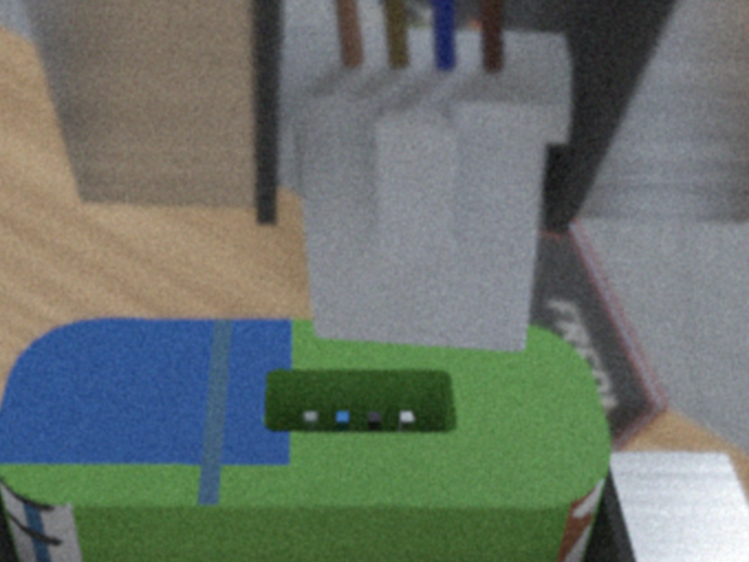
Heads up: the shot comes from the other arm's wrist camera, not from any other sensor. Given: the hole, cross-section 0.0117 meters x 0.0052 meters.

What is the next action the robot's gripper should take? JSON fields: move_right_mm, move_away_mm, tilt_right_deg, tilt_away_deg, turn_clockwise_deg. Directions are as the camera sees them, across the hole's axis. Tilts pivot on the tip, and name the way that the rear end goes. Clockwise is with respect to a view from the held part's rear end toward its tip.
{"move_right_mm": -3.1, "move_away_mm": 3.0, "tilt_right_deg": 4, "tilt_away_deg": 6, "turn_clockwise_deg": -8}
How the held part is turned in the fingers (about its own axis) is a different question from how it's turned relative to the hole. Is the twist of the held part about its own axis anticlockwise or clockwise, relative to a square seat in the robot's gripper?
clockwise
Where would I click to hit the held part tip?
[420, 315]
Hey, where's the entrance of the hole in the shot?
[359, 400]
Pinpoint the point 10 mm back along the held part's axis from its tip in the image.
[421, 177]
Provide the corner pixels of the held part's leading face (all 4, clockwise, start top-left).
[324, 277], [525, 290], [524, 356], [312, 340]
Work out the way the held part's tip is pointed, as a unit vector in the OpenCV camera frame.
[0.06, 0.70, 0.71]
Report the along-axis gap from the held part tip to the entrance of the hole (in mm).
10.5
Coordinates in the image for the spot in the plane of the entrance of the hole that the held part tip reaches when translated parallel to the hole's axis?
[408, 442]
